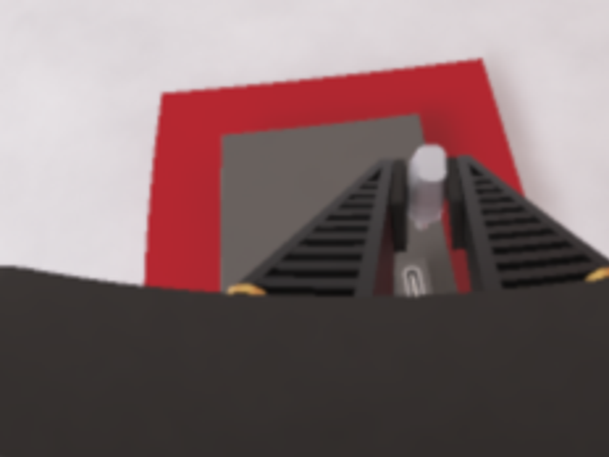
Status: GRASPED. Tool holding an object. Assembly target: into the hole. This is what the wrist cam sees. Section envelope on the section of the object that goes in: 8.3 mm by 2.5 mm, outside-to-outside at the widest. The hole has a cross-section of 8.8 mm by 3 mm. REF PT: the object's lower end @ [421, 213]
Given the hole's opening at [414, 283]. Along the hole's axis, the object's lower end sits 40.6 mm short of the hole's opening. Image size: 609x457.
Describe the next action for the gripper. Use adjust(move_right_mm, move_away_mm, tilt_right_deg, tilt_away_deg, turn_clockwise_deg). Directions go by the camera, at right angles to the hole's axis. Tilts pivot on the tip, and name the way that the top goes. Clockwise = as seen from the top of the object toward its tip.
adjust(-2.8, -2.8, -5, 3, -8)
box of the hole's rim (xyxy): [406, 269, 421, 298]
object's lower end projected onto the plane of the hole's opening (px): [423, 274]
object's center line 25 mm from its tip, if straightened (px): [419, 157]
